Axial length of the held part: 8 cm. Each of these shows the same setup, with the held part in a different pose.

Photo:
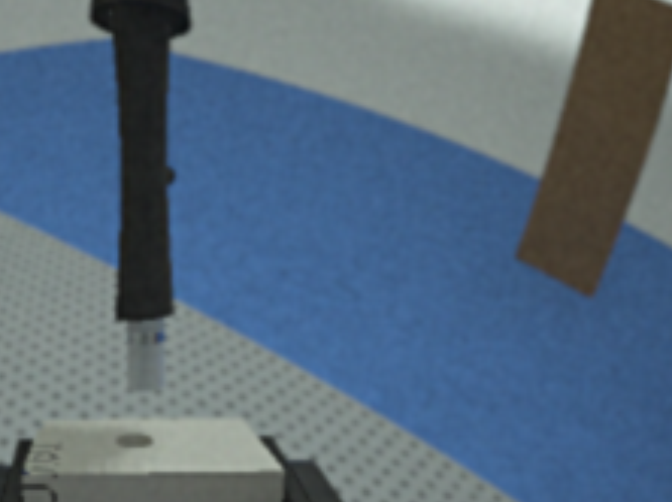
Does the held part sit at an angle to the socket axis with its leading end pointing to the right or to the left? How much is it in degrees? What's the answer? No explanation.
0.0°
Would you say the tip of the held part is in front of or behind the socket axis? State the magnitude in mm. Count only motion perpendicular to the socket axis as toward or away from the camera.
0 mm
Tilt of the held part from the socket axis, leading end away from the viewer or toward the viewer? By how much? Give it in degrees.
0.0°

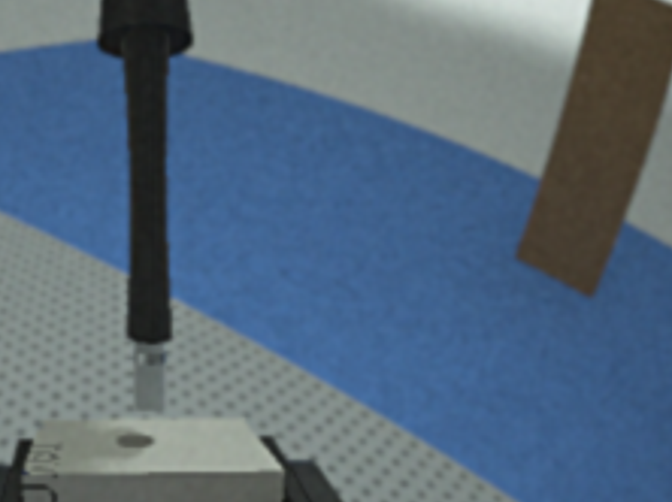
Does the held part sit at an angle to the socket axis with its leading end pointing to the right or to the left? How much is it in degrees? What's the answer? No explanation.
0.0°
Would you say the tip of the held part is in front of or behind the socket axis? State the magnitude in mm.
1 mm behind
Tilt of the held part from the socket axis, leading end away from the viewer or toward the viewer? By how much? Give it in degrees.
0.0°

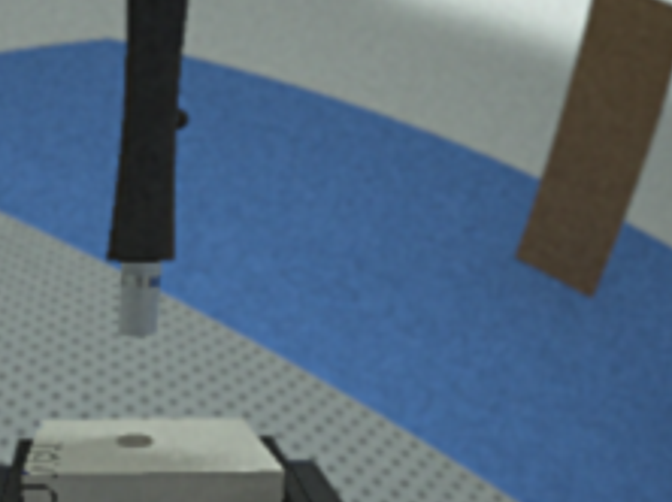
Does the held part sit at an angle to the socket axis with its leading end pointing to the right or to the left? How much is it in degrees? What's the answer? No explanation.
4.2° left
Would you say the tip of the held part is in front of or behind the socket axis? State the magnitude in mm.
2 mm in front
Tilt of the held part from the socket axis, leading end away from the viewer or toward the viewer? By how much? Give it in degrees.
3.5° away
